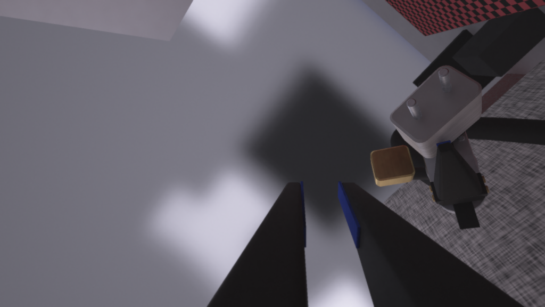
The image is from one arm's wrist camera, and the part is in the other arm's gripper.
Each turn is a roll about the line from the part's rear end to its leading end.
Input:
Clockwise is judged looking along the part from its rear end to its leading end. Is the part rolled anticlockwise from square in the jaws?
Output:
No
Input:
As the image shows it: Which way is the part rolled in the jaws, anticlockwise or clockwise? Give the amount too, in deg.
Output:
Anticlockwise, 30°
